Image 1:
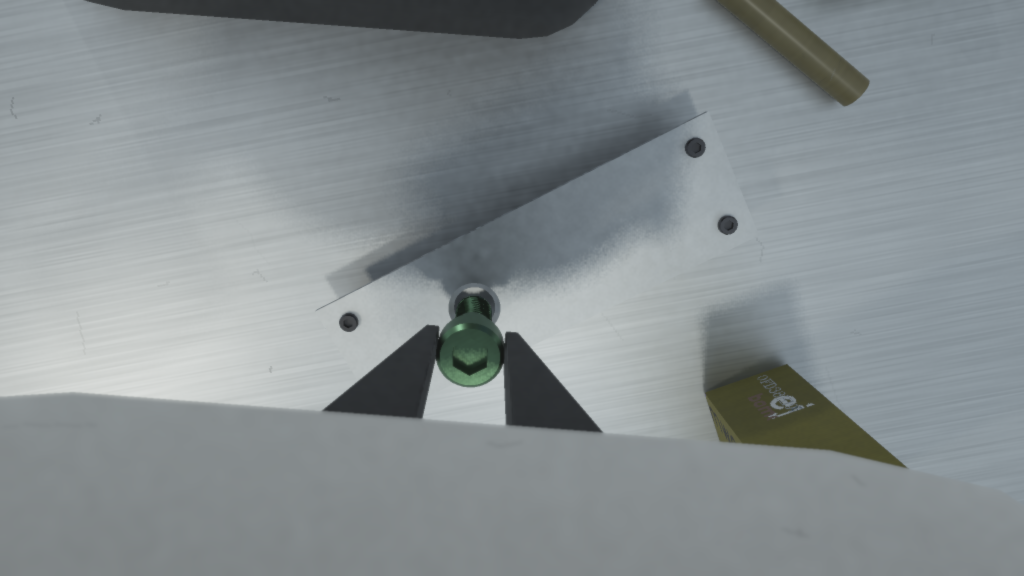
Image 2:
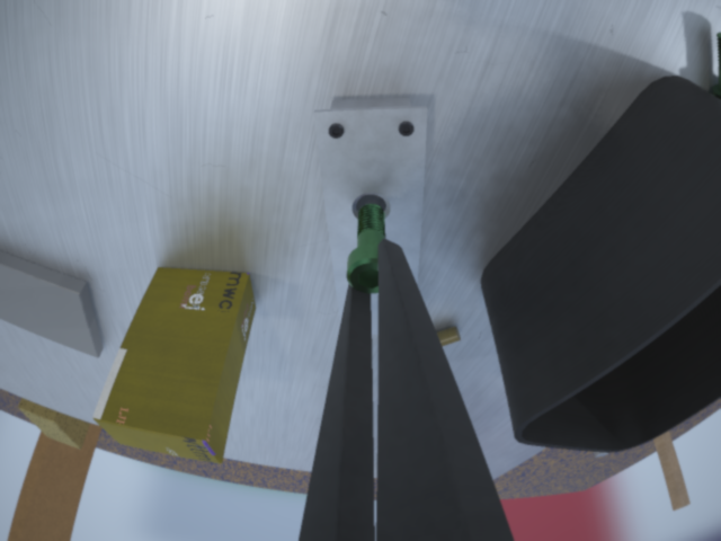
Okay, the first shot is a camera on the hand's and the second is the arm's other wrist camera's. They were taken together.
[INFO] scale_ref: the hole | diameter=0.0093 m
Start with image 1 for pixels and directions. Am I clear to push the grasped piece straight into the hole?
Yes. It's lined up and straight, so push it straight in.
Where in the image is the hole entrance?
(474, 308)
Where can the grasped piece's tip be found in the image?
(474, 312)
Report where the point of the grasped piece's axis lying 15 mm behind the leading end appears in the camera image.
(472, 334)
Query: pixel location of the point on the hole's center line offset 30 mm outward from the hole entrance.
(470, 357)
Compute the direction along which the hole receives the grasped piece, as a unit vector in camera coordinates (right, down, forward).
[-0.03, -0.26, 0.96]
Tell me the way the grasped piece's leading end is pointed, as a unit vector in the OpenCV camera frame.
[-0.03, -0.26, 0.96]
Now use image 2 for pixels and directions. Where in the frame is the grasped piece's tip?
(371, 213)
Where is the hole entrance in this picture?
(371, 208)
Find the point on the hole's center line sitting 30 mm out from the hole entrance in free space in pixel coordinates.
(371, 279)
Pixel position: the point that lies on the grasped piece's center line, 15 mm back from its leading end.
(371, 246)
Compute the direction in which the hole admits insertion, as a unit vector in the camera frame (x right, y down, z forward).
[0.02, -0.70, 0.72]
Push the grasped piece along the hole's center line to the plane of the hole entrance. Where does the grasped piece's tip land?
(371, 208)
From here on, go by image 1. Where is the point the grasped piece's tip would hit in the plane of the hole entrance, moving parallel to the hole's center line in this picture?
(474, 308)
